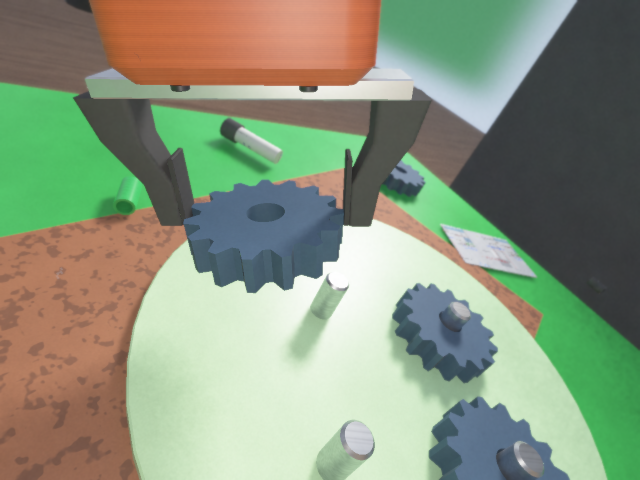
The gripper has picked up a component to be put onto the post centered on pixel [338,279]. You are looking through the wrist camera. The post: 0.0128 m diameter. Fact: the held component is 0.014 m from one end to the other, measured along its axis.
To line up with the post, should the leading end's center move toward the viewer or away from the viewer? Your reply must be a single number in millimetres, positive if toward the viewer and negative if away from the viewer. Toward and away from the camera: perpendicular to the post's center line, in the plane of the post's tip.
-25.5
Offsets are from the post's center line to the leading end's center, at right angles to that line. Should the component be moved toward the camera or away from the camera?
away from the camera
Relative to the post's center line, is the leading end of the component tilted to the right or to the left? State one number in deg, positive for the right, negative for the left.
+21
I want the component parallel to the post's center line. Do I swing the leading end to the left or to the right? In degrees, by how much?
Left, 21°
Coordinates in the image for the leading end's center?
(268, 242)
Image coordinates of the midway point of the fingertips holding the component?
(267, 218)
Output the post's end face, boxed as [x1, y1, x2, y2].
[328, 272, 348, 287]
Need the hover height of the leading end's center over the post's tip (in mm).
22.3 mm
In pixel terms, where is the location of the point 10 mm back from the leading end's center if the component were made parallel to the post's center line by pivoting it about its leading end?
(275, 223)
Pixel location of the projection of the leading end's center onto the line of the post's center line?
(357, 247)
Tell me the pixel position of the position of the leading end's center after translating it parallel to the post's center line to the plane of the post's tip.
(254, 280)
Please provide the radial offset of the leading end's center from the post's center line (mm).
43.5 mm
